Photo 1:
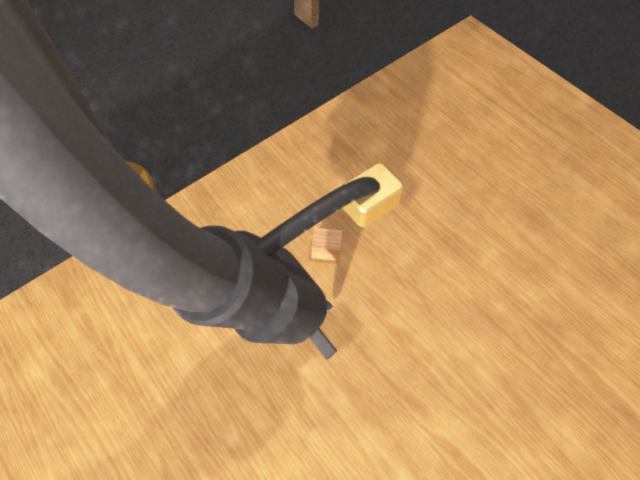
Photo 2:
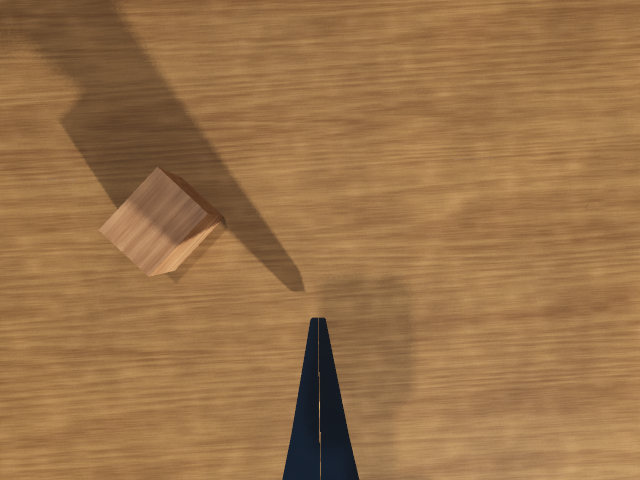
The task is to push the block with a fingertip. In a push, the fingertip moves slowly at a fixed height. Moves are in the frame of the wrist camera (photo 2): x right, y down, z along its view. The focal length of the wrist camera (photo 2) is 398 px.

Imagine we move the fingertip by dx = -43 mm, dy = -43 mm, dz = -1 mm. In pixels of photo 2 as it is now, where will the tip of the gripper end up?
(208, 212)

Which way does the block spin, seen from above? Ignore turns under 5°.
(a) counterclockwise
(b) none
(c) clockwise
a

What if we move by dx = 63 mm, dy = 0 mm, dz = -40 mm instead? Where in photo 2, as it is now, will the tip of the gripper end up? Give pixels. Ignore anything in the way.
(532, 350)
